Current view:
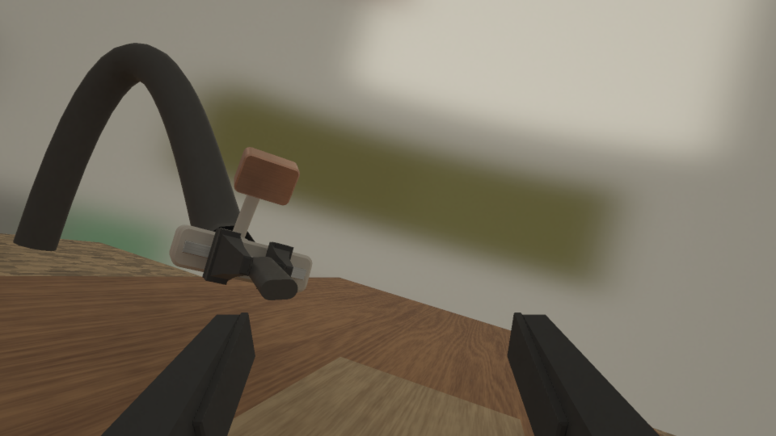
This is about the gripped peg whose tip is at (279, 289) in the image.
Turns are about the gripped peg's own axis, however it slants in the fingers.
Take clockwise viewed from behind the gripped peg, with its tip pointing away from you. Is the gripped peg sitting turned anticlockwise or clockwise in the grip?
clockwise
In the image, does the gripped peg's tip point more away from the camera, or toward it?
toward
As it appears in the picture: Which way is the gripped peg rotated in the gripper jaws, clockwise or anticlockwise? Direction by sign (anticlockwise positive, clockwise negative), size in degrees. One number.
15
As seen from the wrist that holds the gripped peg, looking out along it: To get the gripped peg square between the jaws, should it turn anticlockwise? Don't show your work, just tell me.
yes
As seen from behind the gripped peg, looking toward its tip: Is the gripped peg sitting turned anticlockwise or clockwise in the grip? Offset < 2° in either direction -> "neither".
clockwise
